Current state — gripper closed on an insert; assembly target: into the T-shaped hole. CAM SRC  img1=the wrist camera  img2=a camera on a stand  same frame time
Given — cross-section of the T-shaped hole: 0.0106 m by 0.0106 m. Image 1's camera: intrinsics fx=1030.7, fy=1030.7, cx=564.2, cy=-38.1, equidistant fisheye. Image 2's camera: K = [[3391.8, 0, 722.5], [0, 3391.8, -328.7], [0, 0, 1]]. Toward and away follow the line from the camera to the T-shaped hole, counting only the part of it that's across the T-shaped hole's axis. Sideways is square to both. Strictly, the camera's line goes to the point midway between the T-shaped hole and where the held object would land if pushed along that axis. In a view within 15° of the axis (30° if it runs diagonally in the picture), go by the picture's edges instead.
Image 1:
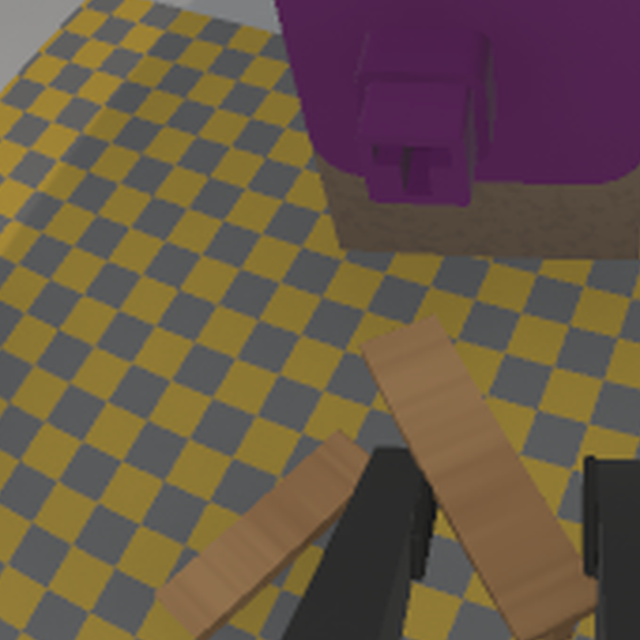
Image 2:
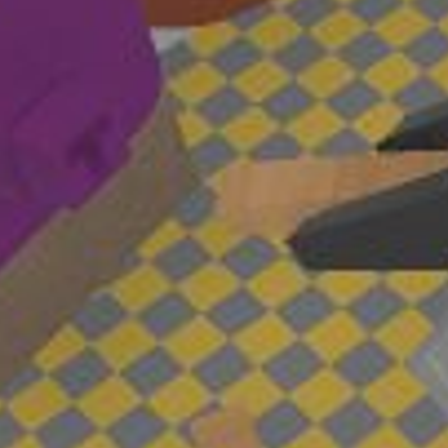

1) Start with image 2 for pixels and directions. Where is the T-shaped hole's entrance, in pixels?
(92, 154)
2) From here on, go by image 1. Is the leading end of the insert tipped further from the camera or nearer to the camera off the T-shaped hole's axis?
Further
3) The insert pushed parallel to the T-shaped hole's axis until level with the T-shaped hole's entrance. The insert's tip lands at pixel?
(427, 177)
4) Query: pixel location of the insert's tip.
(400, 349)
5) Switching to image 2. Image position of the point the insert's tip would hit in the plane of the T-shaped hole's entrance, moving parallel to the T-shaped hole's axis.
(100, 152)
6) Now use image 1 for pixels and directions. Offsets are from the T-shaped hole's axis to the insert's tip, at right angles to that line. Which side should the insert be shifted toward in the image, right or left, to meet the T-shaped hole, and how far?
Left, 1.8 mm
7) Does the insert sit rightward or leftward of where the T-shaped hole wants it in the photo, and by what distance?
Rightward, 1.8 mm
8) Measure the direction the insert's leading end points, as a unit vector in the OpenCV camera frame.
[-0.49, -0.54, 0.69]
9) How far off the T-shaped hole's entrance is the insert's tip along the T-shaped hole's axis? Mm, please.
27.3 mm
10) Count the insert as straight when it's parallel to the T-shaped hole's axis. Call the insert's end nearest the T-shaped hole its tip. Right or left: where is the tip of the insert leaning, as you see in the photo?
left
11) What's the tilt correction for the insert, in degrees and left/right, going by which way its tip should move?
30° right
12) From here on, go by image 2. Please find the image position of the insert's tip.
(225, 207)
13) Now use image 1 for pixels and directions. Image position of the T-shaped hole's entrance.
(414, 171)
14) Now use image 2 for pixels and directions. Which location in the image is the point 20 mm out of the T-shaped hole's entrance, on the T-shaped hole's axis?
(183, 194)
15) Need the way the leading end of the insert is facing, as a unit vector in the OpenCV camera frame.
[-0.99, 0.08, 0.13]
